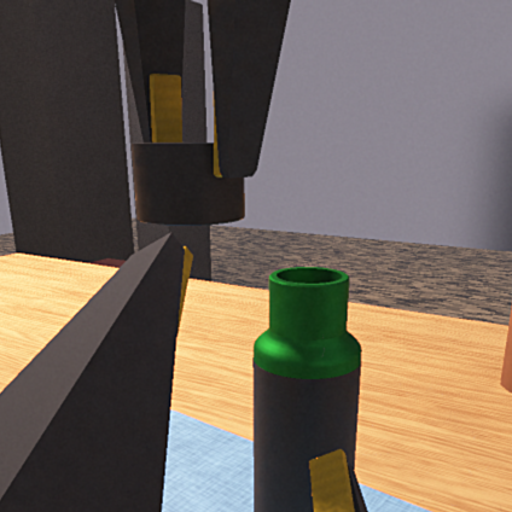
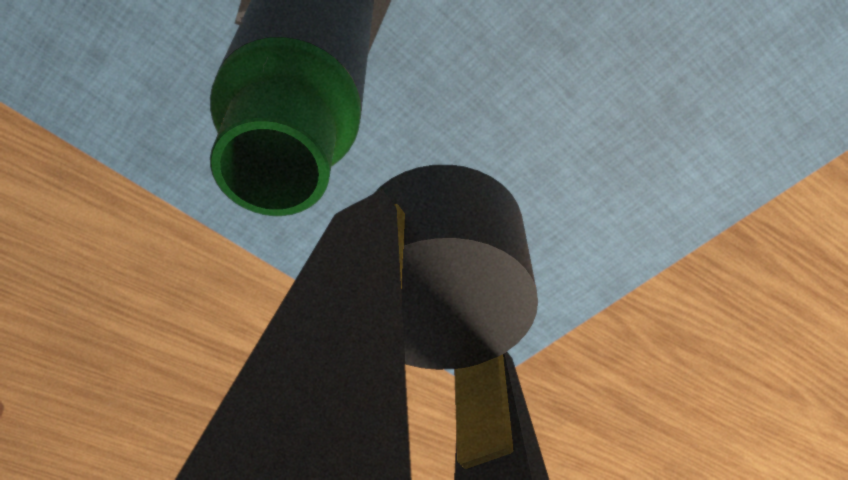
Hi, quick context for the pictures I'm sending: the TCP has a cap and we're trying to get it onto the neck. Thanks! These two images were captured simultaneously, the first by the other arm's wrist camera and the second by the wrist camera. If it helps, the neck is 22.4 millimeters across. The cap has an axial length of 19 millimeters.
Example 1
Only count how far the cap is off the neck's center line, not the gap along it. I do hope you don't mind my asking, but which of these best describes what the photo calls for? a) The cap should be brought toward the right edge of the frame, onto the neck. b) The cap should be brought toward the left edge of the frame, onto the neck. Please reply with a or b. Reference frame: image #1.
a
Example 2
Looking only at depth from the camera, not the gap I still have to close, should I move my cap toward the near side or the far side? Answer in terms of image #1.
Toward the far side.
